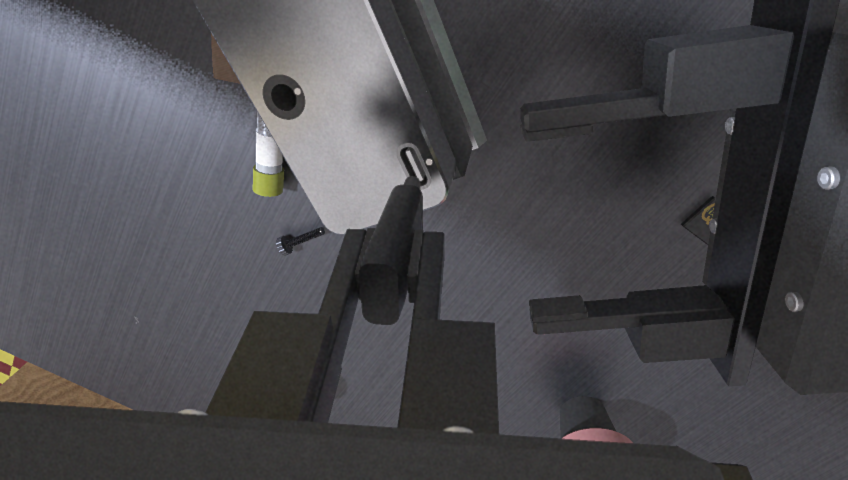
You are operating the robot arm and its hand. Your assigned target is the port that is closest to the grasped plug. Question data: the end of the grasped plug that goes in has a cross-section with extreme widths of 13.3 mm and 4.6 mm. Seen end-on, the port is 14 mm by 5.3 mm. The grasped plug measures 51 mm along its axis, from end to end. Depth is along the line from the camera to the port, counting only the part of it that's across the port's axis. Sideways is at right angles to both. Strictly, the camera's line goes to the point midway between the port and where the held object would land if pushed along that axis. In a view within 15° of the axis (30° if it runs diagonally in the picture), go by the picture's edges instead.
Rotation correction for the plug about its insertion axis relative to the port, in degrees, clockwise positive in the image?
-23.5
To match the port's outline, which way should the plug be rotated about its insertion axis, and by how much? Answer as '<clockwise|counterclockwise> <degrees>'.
counterclockwise 23.5
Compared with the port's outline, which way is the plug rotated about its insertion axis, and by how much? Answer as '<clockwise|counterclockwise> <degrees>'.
clockwise 23.5
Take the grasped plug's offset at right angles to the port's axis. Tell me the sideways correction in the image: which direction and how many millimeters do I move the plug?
Left, 4 mm
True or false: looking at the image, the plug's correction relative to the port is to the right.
False
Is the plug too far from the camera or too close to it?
Too far from the camera, by 4 mm.
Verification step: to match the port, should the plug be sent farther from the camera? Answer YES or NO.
NO
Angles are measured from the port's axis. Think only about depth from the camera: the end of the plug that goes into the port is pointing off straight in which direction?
Away from the camera
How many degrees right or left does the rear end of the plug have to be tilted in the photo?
2.7° left.
